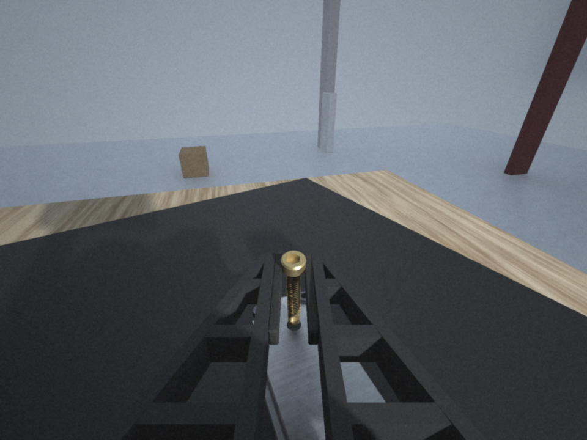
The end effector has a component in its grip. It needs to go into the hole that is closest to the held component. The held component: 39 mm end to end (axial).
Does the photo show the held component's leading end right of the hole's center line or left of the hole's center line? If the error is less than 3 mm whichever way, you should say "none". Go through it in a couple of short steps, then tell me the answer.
Tip at x=293, y=320, hole at x=293, y=324
Gap along the axis ≈ 2.4 mm
Pushed straight in, it lands at x=293, y=324
Its miss has a component of 0.0 px left
Scale that way ≈ 2.44 px/mm
Offset = 0.0 / 2.44 = 0.0 mm
Final answer: none

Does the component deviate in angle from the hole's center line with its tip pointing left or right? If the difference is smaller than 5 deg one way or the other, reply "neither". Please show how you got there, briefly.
Tip at x=293, y=320
30 mm back along its center line: x=293, y=275
If it were straight, that would be at x=293, y=260
The difference has a component of 0.3 px left
At about 2.94 px/mm, that's 0.3 / 2.94 = 0.1 mm
Its back end leans asin(0.1 / 30) = 0° that way
Final answer: neither

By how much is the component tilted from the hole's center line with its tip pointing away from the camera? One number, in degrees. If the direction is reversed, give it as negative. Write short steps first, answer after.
If it were straight, the component would be seen about 41° from end-on
It's seen about 27° from end-on
Its back end leans 41 - 27 = 14° towards the camera, so its tip points away from the camera
Final answer: 14

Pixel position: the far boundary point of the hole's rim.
x=293, y=318

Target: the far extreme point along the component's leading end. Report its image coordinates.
x=293, y=314

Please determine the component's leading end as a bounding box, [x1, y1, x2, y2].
[288, 314, 299, 326]

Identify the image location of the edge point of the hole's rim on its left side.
x=286, y=324

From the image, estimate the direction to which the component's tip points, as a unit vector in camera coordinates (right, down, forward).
[0.01, 0.74, 0.67]

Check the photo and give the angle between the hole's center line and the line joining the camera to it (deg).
40 deg
